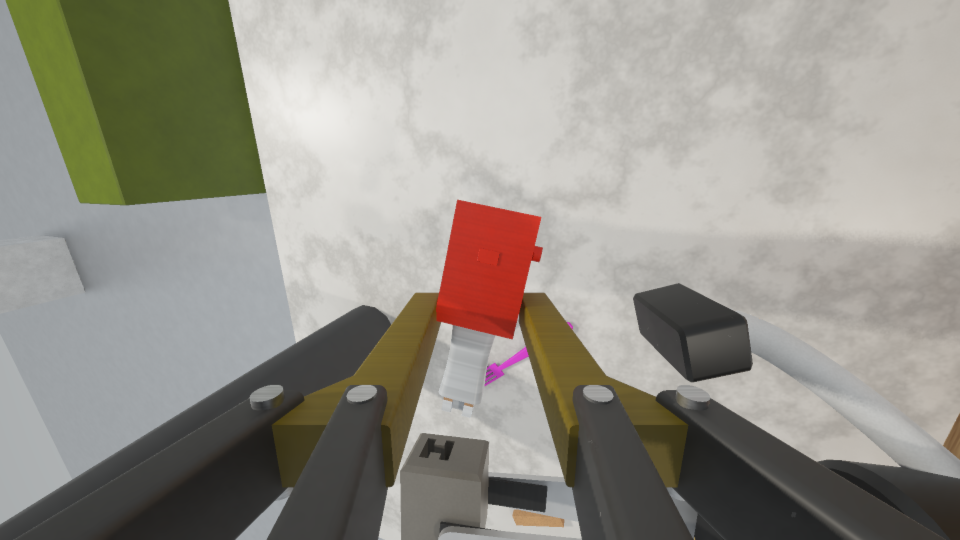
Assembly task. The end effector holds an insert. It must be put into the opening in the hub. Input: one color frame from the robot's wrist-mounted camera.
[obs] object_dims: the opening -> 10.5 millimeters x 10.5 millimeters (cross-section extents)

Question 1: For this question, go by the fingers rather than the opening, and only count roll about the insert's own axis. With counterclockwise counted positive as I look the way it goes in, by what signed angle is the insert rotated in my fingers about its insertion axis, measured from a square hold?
-7°
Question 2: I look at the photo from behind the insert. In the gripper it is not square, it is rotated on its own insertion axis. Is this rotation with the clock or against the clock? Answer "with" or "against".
with
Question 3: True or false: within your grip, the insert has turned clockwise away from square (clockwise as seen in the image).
True
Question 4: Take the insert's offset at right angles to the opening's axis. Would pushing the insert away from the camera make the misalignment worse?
No
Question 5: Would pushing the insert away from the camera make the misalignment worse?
No
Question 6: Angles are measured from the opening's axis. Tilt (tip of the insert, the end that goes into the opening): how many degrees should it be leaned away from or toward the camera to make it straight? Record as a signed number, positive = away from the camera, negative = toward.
-2°
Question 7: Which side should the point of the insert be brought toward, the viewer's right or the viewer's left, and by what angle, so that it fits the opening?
The viewer's right, 11°
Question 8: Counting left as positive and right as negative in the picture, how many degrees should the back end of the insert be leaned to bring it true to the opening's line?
11°
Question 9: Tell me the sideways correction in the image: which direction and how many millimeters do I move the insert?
Left, 7.4 mm
